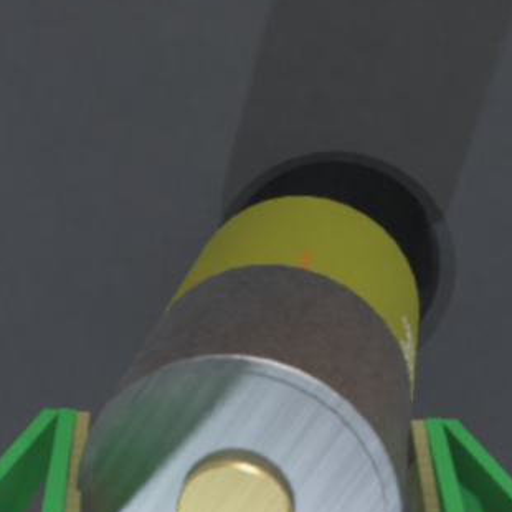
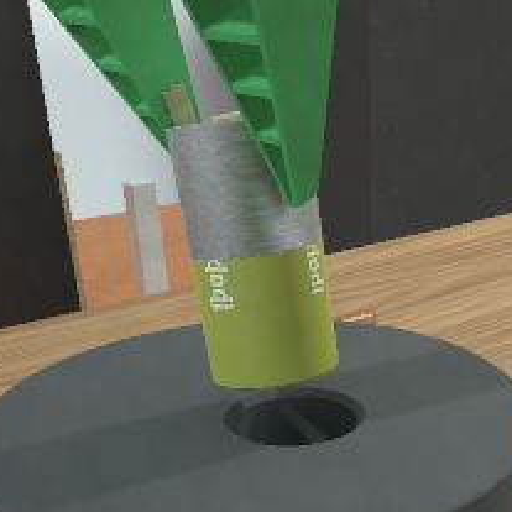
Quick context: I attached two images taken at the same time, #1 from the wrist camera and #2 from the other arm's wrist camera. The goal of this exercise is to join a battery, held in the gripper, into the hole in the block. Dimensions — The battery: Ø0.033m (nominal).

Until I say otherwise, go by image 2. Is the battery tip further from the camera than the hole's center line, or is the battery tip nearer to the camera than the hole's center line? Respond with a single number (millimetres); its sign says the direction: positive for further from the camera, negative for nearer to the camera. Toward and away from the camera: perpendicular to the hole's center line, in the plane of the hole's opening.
2.8
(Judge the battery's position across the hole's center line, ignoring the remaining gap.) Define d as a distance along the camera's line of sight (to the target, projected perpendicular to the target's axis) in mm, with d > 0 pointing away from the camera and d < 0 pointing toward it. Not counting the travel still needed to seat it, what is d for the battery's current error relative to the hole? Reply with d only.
2.8
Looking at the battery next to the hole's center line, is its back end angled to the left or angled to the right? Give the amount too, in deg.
left, 5 degrees
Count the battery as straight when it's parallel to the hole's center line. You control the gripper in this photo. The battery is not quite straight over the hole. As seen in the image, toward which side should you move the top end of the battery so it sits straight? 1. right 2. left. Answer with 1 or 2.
1
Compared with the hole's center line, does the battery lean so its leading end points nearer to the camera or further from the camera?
nearer
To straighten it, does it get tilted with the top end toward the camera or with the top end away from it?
Top toward
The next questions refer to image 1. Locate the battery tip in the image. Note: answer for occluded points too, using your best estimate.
(303, 306)
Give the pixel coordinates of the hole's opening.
(332, 270)
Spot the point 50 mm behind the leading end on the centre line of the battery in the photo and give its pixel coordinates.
(251, 461)
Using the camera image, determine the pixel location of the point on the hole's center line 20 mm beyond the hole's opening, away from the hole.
(341, 316)
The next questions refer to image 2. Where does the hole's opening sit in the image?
(294, 414)
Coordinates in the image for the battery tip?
(275, 370)
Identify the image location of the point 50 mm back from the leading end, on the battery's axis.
(243, 168)
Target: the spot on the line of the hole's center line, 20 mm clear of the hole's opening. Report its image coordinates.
(290, 342)
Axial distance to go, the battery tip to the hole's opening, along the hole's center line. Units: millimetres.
11.6 mm
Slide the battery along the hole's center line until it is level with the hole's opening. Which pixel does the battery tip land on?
(278, 411)
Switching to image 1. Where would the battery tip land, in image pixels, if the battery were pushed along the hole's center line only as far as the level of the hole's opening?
(300, 279)
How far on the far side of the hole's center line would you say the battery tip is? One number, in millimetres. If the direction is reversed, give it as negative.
0.7
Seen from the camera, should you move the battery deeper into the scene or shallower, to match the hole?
Shallower
